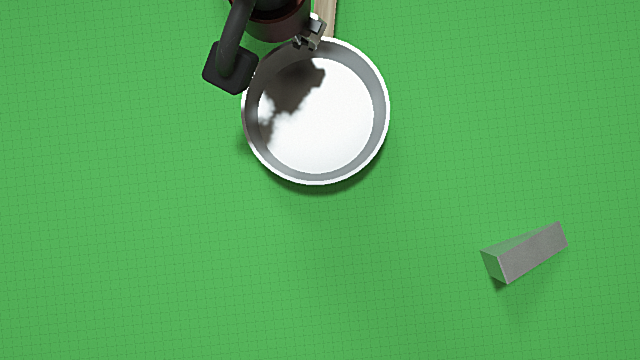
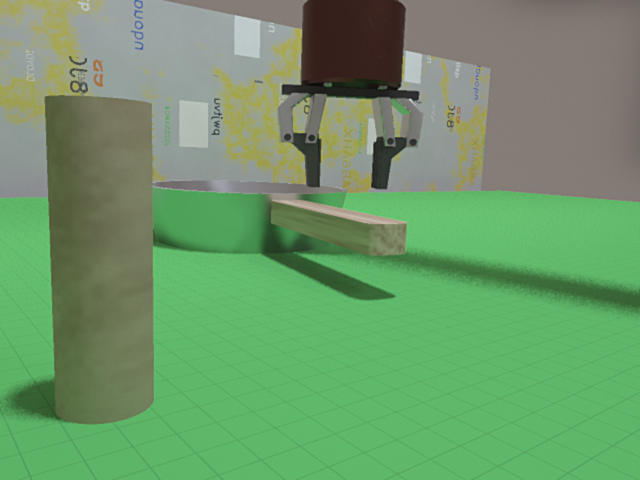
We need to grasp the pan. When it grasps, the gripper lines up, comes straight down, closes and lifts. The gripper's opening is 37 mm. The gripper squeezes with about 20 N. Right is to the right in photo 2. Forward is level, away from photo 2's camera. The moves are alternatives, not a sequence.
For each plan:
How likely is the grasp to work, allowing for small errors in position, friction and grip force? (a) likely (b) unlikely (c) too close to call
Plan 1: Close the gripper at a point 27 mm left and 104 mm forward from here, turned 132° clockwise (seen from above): b
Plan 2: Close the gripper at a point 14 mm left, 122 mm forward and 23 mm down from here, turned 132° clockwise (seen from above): b
